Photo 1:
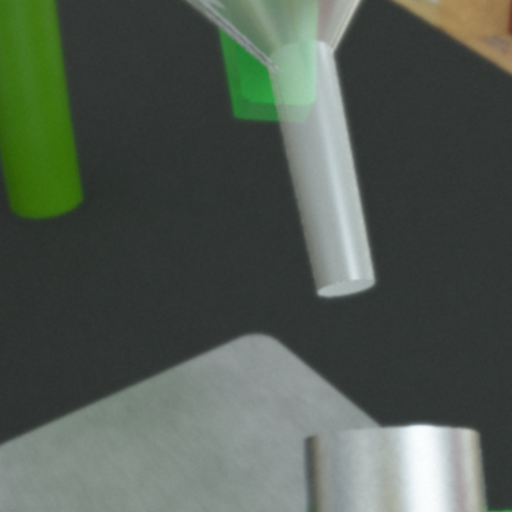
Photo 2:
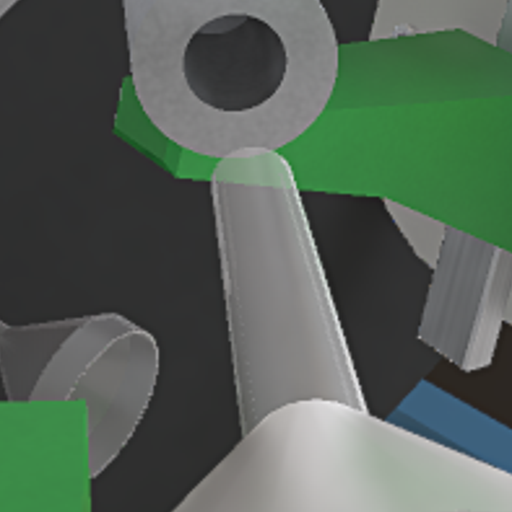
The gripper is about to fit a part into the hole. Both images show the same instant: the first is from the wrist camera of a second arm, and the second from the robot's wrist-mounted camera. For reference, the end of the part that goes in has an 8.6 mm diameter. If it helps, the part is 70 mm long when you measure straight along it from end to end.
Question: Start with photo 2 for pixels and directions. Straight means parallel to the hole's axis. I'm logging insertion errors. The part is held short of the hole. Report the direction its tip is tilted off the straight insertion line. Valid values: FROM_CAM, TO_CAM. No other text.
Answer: TO_CAM
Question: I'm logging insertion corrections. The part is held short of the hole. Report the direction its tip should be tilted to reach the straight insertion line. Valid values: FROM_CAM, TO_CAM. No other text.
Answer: FROM_CAM
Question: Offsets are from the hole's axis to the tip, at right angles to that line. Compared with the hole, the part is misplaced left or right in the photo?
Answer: Left
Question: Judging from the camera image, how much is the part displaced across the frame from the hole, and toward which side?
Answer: 1.5 mm toward the left
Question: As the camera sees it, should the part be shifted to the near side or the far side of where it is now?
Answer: the near side
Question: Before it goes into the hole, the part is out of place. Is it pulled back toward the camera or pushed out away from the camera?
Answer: Pushed out
